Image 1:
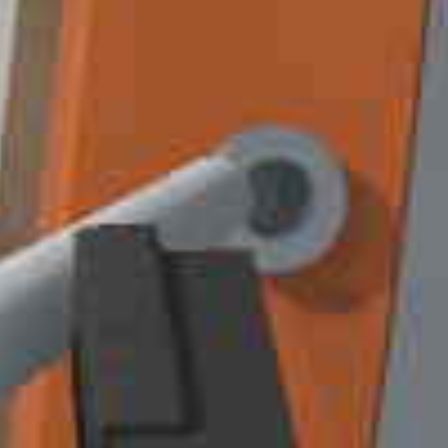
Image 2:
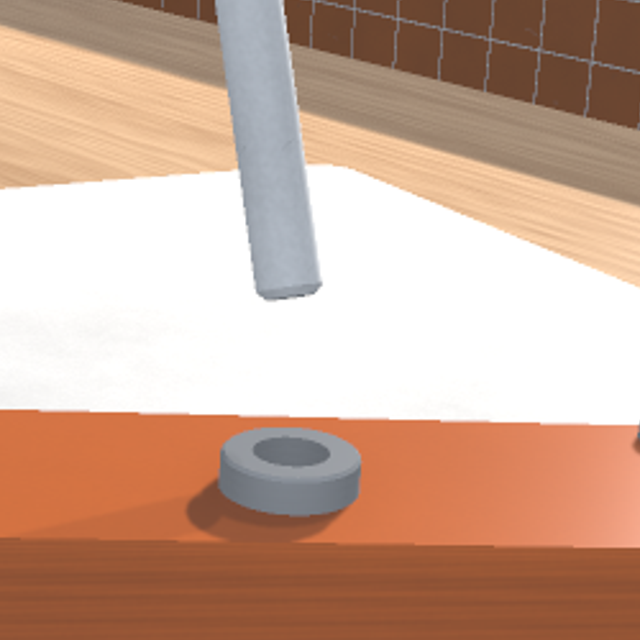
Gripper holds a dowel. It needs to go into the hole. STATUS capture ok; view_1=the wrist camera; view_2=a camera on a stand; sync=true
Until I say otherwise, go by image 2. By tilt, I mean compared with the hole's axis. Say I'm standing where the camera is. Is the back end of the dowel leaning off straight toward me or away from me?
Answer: Away
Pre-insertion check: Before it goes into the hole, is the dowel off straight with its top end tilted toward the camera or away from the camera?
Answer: Its top end is tilted 20° away from the camera.
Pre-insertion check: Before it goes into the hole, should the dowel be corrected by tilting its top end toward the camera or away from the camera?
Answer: Its top end should be tilted 20° toward the camera.
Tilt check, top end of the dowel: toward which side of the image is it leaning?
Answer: Left
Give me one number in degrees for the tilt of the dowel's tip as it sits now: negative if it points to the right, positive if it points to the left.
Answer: -12°
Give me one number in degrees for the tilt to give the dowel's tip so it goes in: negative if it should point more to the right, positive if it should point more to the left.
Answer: +12°
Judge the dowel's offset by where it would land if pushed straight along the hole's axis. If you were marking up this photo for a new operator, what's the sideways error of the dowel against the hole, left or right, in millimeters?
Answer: Left, 1.2 mm
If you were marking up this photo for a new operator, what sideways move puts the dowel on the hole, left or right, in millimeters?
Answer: Right, 1.2 mm
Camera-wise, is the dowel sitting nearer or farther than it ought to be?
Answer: farther
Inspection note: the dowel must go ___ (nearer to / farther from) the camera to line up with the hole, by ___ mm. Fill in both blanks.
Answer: Nearer to, 8.5 mm
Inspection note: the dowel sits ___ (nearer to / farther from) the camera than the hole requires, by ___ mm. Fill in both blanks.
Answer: Farther from, 8.5 mm
